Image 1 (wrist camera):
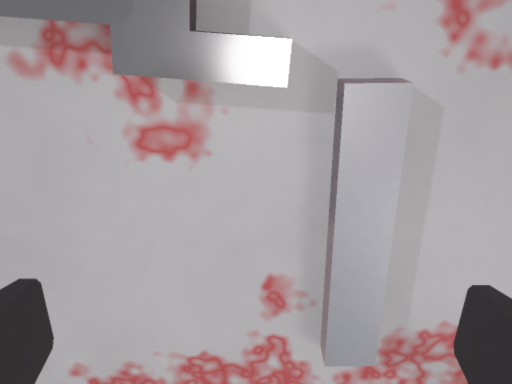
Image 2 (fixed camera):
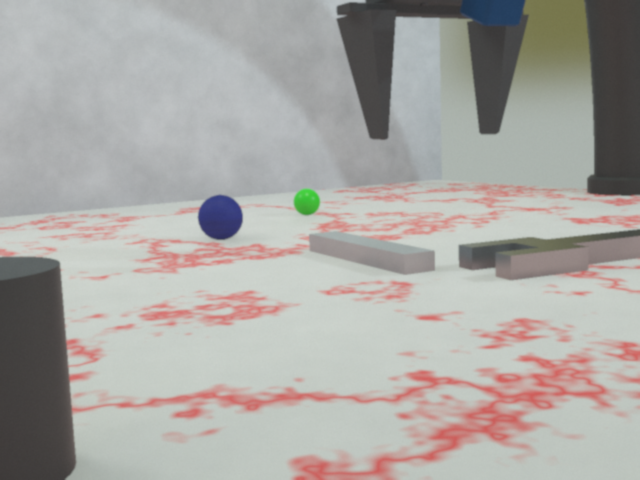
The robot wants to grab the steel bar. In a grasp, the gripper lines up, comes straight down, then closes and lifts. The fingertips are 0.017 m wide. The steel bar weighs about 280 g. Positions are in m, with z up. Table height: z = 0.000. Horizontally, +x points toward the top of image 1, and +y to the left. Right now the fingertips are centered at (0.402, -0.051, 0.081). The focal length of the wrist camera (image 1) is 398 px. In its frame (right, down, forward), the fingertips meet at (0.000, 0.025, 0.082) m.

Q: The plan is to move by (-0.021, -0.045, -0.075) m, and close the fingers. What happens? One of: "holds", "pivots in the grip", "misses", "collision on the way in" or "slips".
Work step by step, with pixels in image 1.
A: Open fingertips: (261, 229) and (473, 232)
Their height above the table: 0.006 m
Way in: clear.
The fingers overlap it by 0.007 m from their tips.
Width at the pads: 0.022 m
Once gripped, the pads press on it head-on.
Weight: about 280 g
Center of mass: (358, 238), 0.003 m horizontally from the middle of where it's gripped
The pads can hold that.
Answer: holds

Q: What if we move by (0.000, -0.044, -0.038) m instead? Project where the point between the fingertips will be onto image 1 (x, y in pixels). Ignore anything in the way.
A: (404, 227)

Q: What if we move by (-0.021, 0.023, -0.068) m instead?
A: (196, 239)
